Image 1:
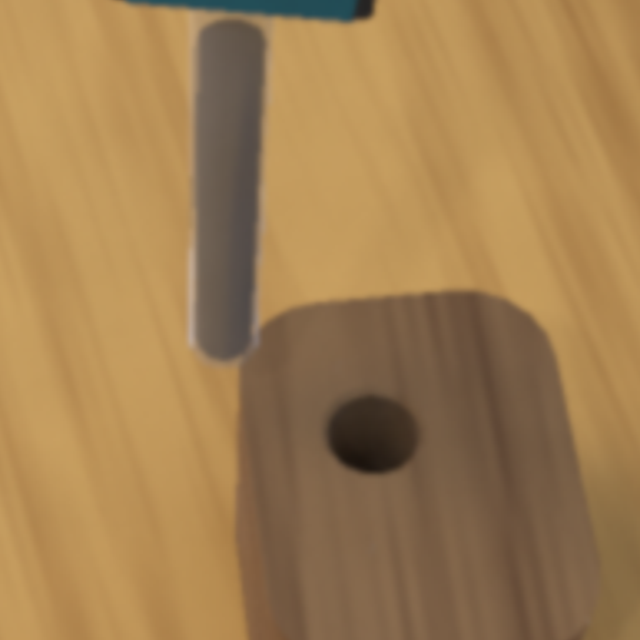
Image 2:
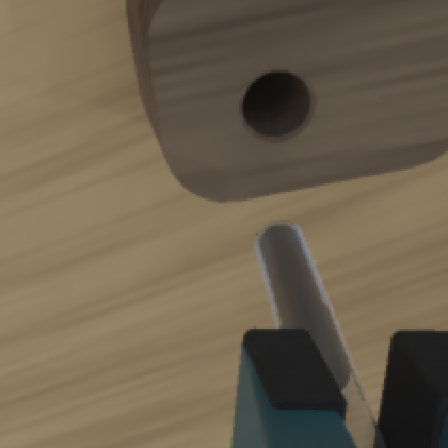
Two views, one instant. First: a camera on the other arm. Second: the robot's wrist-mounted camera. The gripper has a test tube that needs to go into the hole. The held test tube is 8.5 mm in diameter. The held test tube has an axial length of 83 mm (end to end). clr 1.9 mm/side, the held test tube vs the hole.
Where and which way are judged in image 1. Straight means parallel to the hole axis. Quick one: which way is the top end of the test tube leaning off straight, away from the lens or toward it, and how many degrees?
Away from the lens, 6°
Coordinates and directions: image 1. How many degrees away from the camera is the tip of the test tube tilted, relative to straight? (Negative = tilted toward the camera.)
-6°
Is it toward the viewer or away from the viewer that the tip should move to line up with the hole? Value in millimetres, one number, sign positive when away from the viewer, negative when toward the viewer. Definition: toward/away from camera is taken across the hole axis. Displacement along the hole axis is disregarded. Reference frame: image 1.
-1.6
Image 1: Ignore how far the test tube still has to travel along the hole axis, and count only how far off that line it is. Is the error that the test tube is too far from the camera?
Yes
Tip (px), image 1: [223, 345]
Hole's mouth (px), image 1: [373, 431]
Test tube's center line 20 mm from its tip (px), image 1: [226, 228]
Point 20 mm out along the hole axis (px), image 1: [386, 340]
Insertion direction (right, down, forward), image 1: [0.00, 0.38, 0.93]
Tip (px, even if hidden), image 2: [278, 240]
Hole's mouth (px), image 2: [277, 105]
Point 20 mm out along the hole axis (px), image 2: [305, 139]
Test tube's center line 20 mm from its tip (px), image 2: [294, 289]
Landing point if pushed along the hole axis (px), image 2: [260, 210]
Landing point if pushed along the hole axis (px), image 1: [222, 409]
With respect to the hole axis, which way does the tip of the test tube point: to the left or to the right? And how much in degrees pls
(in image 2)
6 deg right
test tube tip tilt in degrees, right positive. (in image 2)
6
